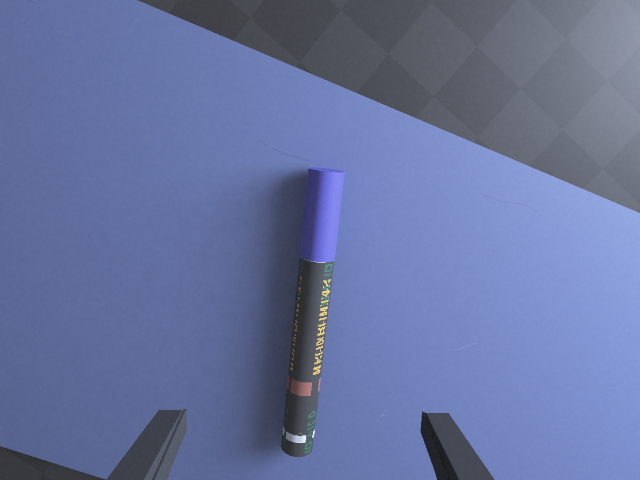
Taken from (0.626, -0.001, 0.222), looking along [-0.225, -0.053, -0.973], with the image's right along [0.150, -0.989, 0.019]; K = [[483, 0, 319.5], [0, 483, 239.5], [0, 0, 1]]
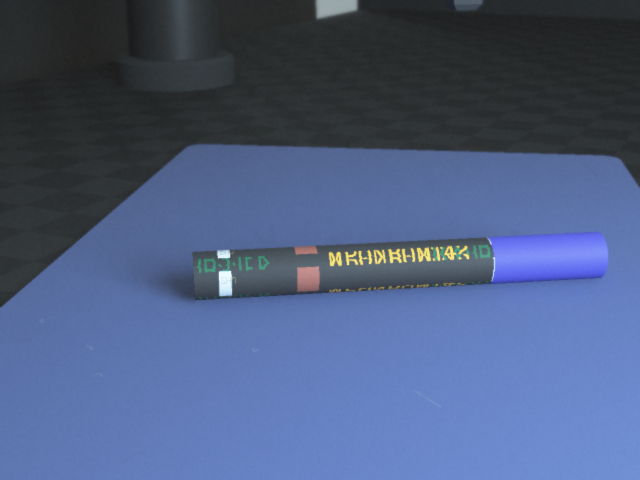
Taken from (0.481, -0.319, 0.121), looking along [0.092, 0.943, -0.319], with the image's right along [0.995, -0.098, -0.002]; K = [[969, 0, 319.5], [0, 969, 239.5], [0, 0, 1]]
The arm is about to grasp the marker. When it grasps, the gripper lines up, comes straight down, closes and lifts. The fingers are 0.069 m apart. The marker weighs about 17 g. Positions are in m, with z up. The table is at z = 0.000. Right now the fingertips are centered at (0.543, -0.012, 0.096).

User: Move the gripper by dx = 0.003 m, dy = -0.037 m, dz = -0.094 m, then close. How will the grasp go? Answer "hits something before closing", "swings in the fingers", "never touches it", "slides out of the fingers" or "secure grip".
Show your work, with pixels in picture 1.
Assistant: Open fingertips: (311, 308) and (452, 310)
Their height above the table: 0.002 m
Way in: a finger hits the marker at (310, 322).
Answer: hits something before closing

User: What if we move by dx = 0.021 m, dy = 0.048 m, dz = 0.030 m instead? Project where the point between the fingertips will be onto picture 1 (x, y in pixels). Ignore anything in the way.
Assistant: (101, 392)

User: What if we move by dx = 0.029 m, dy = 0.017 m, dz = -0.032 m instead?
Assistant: (269, 286)
